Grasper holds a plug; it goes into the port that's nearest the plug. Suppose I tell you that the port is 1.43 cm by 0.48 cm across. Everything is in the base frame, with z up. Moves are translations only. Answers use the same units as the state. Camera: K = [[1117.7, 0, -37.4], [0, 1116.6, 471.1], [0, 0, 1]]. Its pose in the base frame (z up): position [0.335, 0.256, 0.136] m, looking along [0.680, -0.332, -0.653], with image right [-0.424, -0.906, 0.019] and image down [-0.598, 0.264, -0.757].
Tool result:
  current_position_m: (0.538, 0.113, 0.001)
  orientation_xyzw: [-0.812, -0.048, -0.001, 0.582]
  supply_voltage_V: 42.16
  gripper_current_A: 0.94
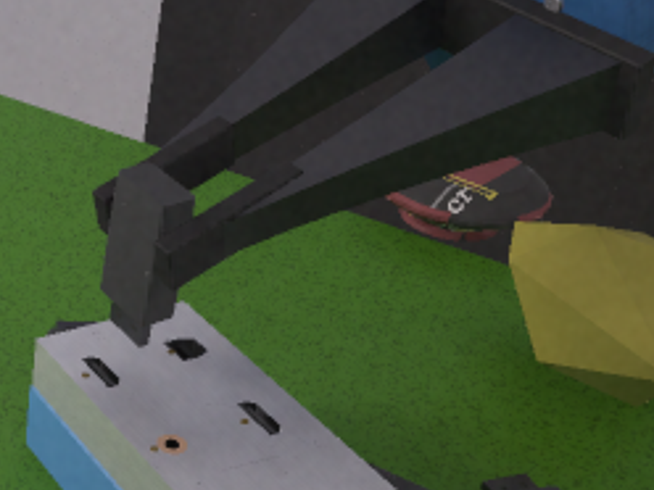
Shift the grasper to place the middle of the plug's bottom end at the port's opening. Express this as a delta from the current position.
(-0.001, 0.008, -0.010)

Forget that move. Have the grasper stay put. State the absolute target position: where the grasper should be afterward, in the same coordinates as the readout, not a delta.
(0.538, 0.113, 0.001)
